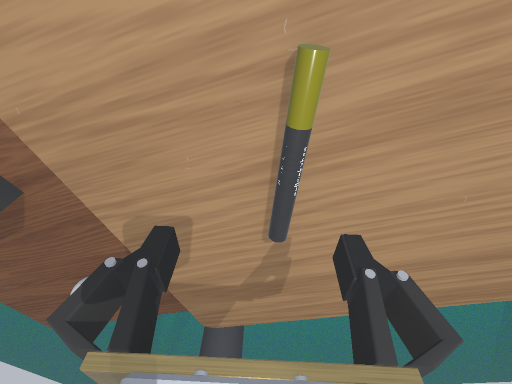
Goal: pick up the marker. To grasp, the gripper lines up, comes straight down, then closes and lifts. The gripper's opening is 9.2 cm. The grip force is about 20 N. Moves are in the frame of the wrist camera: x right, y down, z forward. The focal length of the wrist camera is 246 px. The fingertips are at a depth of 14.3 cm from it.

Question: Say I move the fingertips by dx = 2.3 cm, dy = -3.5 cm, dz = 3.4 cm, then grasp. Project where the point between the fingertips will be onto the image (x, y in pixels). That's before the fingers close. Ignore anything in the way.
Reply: [288, 183]

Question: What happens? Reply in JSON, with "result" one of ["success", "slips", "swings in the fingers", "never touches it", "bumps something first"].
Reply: {"result": "success"}

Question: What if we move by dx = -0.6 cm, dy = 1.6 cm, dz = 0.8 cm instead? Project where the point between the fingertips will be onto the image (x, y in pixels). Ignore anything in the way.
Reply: [246, 265]

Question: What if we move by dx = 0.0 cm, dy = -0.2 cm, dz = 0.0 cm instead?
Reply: [256, 239]
